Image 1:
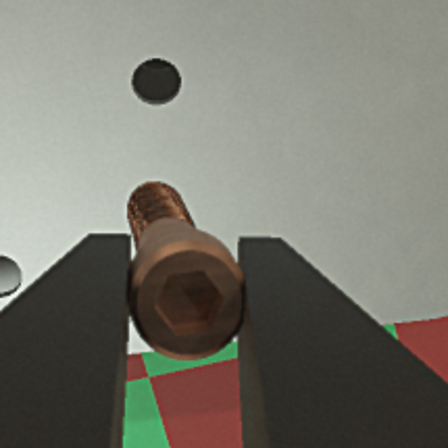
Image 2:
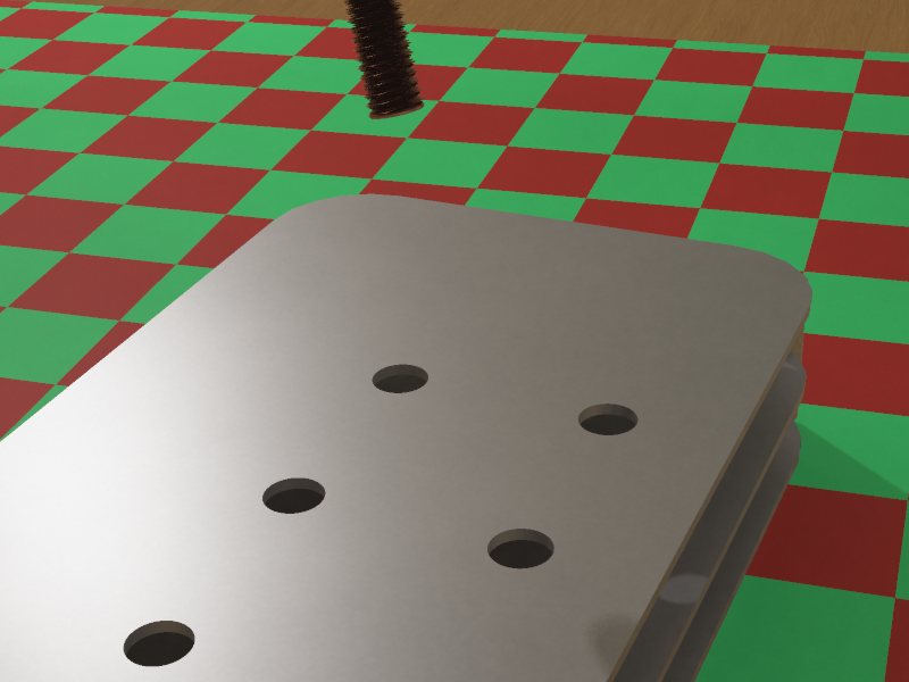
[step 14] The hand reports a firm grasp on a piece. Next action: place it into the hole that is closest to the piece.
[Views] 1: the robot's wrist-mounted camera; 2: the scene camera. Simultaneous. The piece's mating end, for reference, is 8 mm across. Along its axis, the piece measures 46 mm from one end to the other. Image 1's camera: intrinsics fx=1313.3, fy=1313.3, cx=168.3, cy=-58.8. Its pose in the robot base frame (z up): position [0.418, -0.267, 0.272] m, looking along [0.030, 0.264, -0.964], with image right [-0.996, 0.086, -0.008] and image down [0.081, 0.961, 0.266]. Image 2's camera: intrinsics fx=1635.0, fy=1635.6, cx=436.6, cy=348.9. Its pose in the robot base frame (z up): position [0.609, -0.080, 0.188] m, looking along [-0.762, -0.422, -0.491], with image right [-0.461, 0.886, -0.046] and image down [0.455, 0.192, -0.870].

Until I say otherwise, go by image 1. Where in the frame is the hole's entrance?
[156, 82]
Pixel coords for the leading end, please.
[154, 208]
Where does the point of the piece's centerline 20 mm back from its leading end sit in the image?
[167, 242]
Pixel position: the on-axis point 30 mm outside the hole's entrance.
[153, 157]
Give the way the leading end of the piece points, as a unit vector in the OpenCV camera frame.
[-0.09, 0.00, 1.00]
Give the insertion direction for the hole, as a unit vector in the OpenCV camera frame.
[0.01, -0.27, 0.96]
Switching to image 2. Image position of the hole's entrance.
[400, 378]
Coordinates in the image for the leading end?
[397, 112]
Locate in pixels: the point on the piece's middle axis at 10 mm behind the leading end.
[380, 39]
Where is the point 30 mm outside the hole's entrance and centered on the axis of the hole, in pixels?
[388, 193]
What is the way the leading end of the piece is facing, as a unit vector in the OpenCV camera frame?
[0.21, 0.94, 0.28]
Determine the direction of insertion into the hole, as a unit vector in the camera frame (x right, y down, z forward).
[0.05, 0.87, 0.49]
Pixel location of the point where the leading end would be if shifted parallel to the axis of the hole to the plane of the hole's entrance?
[413, 380]
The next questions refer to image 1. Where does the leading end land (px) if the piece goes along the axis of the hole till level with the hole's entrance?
[159, 93]
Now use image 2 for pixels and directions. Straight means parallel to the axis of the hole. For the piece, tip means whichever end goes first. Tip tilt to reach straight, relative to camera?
13° away from the camera.
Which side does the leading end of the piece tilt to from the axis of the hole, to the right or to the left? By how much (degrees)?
9° right
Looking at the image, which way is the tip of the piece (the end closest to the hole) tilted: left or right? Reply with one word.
right
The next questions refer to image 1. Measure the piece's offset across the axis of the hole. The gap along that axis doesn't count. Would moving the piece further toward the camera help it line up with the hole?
Yes
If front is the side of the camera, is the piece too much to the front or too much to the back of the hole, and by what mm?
Too much to the back, 2 mm.
